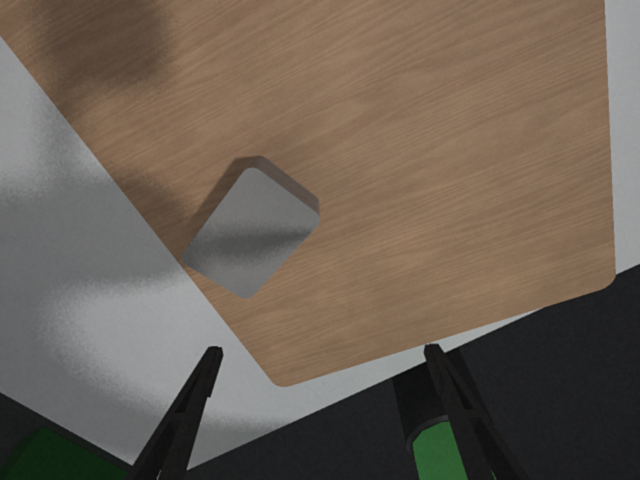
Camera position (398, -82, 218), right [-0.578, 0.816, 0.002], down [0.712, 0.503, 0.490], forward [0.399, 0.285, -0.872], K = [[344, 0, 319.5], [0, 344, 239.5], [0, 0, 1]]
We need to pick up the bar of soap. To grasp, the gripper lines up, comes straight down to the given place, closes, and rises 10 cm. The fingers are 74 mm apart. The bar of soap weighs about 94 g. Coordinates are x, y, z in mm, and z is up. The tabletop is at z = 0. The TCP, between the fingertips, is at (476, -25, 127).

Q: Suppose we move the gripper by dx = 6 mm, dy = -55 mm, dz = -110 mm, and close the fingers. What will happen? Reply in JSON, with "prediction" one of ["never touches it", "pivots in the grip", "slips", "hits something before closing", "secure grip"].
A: {"prediction": "slips"}
